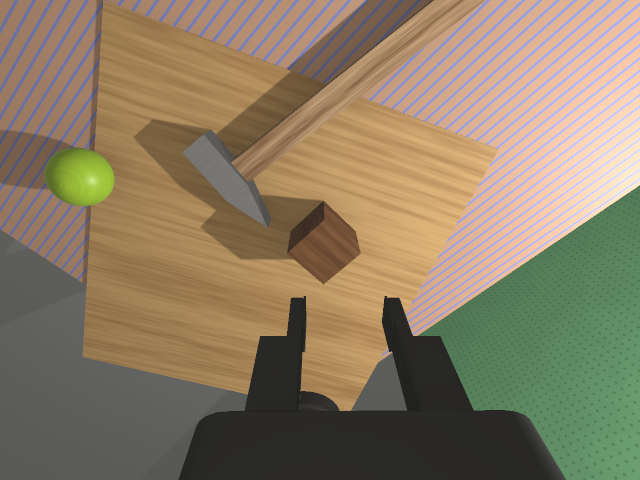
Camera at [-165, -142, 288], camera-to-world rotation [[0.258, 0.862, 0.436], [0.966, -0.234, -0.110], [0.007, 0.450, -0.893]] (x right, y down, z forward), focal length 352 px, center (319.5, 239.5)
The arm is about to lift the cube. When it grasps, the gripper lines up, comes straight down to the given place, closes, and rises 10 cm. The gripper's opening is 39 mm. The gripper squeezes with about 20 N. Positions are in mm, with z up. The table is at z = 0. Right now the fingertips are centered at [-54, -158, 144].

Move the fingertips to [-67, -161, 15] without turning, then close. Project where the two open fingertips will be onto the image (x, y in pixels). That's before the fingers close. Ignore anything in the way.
[302, 199] and [350, 199]

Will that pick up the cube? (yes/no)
no
